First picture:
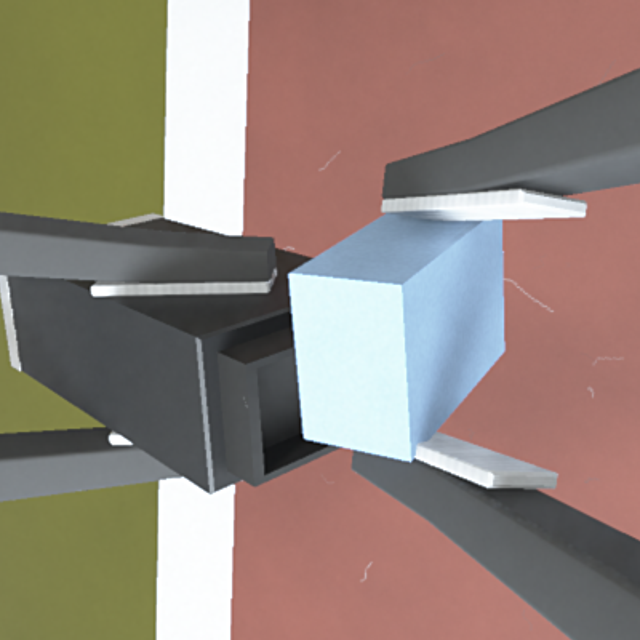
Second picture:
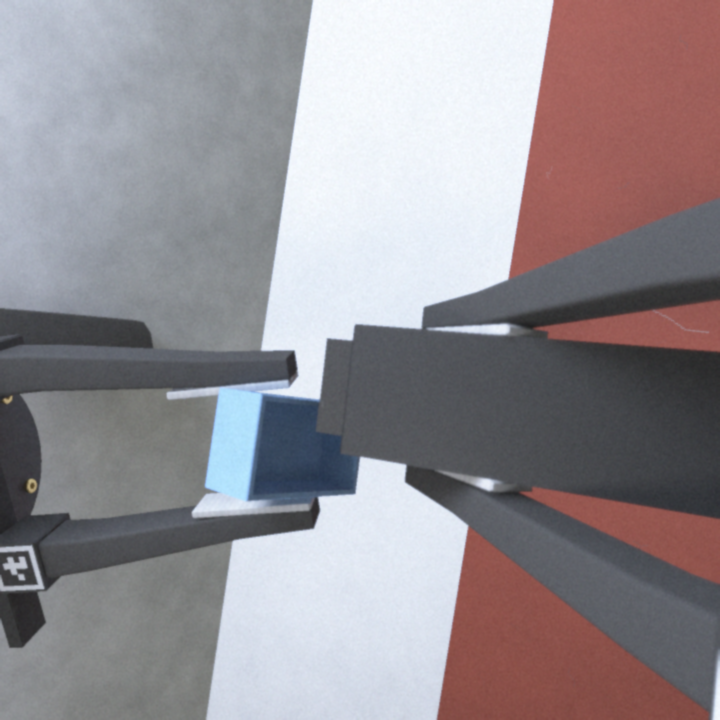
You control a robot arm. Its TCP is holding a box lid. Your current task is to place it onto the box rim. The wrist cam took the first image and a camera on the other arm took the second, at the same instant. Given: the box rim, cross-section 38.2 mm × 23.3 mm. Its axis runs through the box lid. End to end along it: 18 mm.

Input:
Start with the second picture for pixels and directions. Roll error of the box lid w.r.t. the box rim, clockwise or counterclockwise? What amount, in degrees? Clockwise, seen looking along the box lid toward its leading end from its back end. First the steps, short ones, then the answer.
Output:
Across its leading end, its midline runs from (306, 497) to (319, 400)
Matched to the box rim, that would run from (308, 497) to (318, 400)
So it's rolled about 2° counterclockwise
So: 2 degrees counterclockwise
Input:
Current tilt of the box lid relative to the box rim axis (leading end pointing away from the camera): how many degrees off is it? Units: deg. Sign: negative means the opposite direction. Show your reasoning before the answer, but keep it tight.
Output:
Leading end at (313, 448)
10 mm back along its center line: (289, 443)
If it were straight, that would be at (282, 443)
The difference has a component of 5.5 px farther from the camera
At about 1.65 px/mm, that's 5.5 / 1.65 = 3.3 mm
Its back end leans asin(3.3 / 10) = 19° that way, so its leading end points closer to the camera
So: -19
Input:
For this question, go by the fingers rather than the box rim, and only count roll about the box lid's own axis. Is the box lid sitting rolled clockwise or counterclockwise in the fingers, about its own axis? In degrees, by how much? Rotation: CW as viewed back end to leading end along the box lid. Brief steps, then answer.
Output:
Across its leading end, its midline runs from (306, 497) to (319, 400)
Square in the fingers, that would run from (320, 493) to (305, 402)
So it's rolled about 22° counterclockwise
So: 22 degrees counterclockwise
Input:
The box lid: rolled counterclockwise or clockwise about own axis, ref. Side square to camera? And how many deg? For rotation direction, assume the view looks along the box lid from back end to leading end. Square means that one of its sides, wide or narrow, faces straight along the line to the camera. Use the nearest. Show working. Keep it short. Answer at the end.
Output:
Across its leading end, its midline runs from (306, 497) to (319, 400)
Square to the camera, that would run from (301, 497) to (324, 401)
So it's rolled about 8° clockwise
So: 8 degrees clockwise
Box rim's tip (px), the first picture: (332, 393)
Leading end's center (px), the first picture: (357, 310)
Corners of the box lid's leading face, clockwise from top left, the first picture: (287, 273), (404, 201), (411, 338), (302, 438)
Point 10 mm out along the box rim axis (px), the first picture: (370, 410)
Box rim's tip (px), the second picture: (350, 386)
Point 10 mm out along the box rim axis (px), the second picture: (318, 382)
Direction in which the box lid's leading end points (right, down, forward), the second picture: [0.74, 0.05, -0.67]
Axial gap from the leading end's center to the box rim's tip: 8.8 mm
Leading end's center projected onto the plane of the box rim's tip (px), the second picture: (341, 453)
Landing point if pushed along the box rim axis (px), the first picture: (323, 299)
